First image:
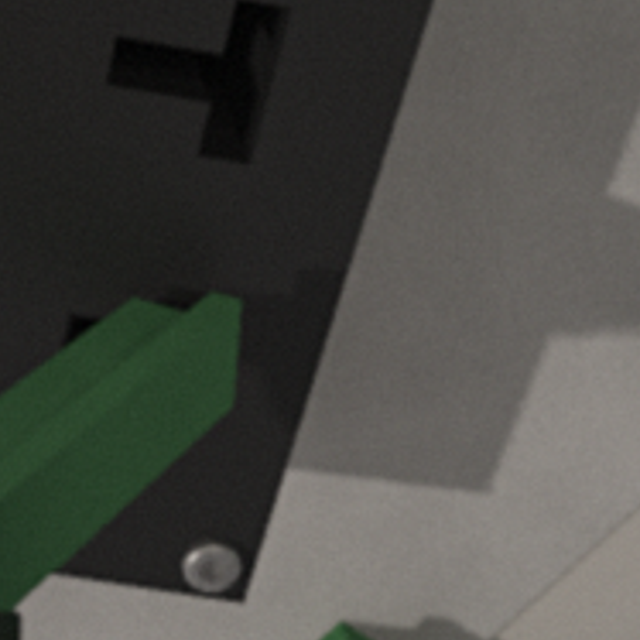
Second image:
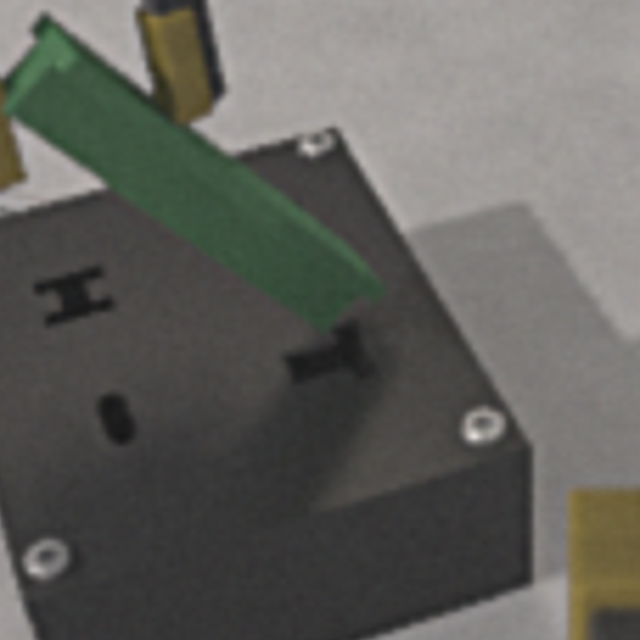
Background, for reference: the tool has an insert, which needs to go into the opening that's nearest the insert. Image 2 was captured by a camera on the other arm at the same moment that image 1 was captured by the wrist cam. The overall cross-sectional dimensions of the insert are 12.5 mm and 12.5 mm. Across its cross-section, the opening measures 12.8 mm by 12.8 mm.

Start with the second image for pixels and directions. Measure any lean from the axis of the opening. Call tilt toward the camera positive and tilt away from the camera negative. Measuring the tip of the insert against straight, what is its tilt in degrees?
-18°
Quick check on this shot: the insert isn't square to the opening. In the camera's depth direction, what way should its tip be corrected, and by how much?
Toward the camera, 18°
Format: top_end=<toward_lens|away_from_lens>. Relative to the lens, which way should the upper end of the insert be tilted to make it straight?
top_end=away_from_lens
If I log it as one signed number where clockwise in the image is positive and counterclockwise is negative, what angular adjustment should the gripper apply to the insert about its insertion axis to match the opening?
10°
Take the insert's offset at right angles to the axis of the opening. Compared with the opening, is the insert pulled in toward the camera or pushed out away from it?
Pushed out
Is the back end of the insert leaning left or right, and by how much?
Left, 30°
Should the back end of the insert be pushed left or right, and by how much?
Right, 30°
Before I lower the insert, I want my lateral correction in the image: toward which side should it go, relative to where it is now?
The left.
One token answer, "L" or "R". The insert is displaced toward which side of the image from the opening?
R
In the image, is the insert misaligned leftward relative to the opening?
No
